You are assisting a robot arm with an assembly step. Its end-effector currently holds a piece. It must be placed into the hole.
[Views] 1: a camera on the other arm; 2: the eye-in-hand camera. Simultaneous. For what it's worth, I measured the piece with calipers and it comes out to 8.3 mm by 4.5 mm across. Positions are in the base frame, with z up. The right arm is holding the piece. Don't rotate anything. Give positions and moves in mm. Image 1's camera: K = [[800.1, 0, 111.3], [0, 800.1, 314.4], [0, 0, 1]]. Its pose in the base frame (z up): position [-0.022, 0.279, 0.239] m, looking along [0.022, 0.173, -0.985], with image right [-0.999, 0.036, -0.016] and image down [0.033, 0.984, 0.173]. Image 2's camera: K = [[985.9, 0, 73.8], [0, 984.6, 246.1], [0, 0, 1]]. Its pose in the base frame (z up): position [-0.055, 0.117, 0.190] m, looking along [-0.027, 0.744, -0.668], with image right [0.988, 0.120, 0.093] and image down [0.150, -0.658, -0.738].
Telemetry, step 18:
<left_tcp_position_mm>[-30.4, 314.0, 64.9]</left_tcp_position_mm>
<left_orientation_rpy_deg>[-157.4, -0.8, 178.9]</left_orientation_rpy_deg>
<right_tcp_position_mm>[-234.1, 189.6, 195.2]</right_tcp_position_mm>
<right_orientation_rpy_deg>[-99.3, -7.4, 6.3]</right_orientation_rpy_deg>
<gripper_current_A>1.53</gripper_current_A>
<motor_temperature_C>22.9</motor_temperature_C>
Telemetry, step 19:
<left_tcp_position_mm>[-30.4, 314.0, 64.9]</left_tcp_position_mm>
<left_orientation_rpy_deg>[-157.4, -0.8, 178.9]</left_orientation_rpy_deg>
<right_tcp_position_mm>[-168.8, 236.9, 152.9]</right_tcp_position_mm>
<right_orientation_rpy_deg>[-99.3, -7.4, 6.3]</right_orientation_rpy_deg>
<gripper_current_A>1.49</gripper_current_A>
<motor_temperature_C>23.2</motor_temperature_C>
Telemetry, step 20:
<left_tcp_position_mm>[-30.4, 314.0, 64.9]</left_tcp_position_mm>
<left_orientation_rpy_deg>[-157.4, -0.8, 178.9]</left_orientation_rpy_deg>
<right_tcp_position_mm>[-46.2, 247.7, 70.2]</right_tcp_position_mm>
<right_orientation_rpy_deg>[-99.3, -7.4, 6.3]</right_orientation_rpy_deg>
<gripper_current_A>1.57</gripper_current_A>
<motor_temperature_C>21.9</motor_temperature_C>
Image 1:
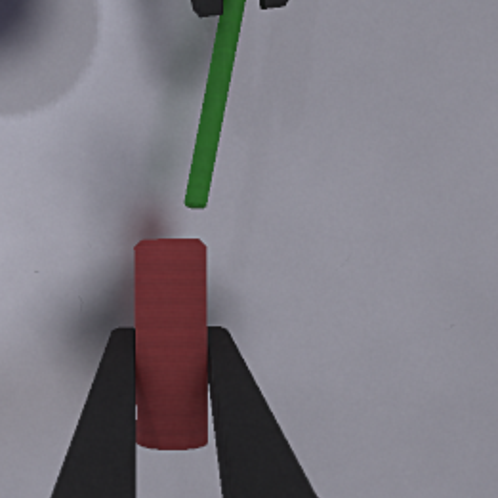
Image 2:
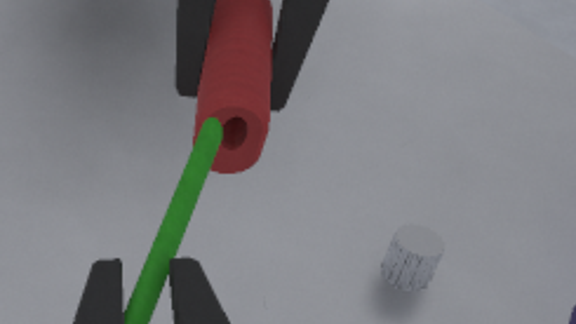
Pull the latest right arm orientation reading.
[-99.3, -7.4, 6.3]

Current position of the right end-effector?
[-46.2, 247.7, 70.2]

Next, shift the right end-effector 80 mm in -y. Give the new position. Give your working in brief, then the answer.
Now at [-46.2, 247.7, 70.2]
Move by [0.0, -80.0, 0.0]
x: -46.2 + 0.0 = -46.2
y: 247.7 - 80.0 = 167.7
z: 70.2 + 0.0 = 70.2
Answer: [-46.2, 167.7, 70.2]
